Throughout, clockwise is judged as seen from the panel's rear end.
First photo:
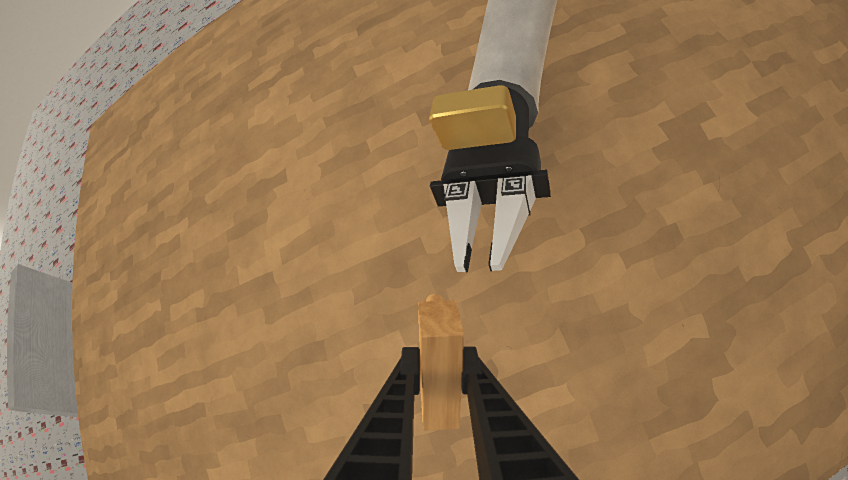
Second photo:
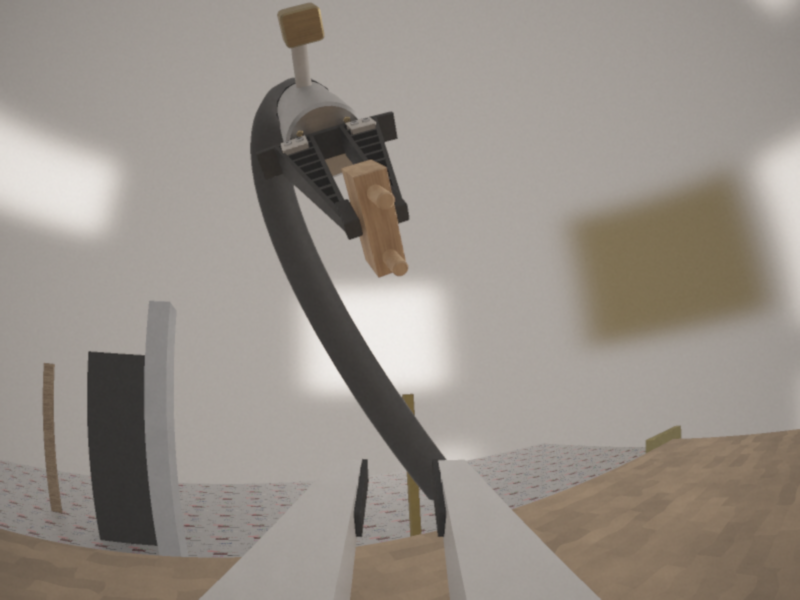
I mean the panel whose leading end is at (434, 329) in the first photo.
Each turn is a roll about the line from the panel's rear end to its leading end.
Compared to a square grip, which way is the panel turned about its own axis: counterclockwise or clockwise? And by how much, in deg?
Counterclockwise, 1 degree
